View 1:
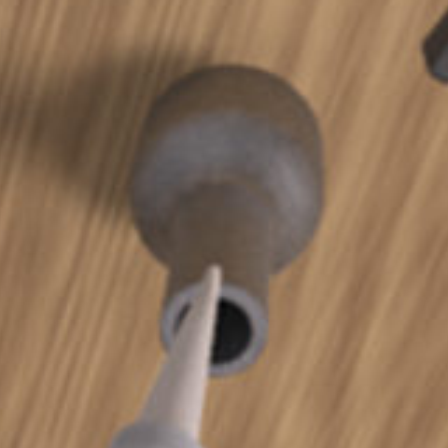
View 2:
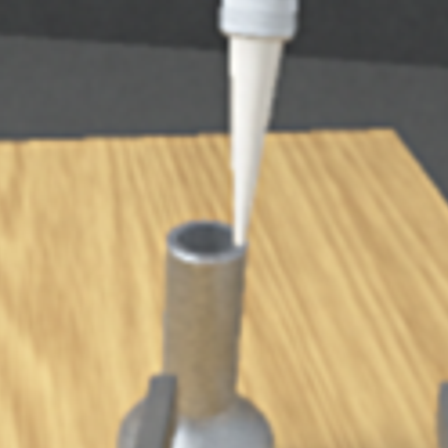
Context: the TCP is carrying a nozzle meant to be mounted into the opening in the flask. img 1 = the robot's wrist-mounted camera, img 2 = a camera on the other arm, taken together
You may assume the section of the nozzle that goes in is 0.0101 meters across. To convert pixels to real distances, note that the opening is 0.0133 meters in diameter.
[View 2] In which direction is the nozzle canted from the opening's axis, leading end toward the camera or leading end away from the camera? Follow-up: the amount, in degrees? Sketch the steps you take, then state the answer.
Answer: If it were straight, the nozzle would be seen about 59° from end-on
It's seen about 74° from end-on
Its back end leans 74 - 59 = 15° away from the camera, so its leading end points toward the camera
Answer: 15° toward
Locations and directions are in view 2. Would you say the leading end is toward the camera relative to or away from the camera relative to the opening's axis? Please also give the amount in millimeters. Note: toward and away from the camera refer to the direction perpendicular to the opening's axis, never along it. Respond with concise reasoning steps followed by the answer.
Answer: View 2: leading end at [240, 243], opening at [207, 239]
View 1: leading end at [214, 270], opening at [213, 331]
Let g be the gap along the axis, d the offset away from view 2's camera, and s the offset to the right in view 2
s ≈ 7.1 mm
In view 2 it looks -0.6 mm out along the axis: 0.86 g + 0.51 d - 0.01 s = -0.6
In view 1 it looks -9.7 mm out along the axis: 0.46 g + 0.8 d - 0.39 s = -9.7
Solving: g = 6.9 mm, d = -12.6 mm
Answer: 12.6 mm toward
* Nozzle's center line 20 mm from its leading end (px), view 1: [190, 350]
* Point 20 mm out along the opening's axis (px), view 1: [207, 389]
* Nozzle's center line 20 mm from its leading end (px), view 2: [247, 149]
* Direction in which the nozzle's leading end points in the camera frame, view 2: [-0.08, 0.94, 0.32]
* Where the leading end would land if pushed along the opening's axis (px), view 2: [238, 272]
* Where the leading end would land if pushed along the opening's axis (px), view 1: [216, 252]
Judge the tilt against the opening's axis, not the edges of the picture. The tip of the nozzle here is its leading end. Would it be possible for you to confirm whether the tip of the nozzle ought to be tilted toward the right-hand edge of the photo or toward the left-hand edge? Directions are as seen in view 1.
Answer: It ought to be tilted toward the left-hand edge.
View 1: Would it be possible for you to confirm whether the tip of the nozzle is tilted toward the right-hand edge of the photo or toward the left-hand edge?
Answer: It is tilted toward the right-hand edge.
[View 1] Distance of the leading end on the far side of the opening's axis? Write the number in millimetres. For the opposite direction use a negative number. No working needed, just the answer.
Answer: -14.7
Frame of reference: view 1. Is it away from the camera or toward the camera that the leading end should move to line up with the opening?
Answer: Away
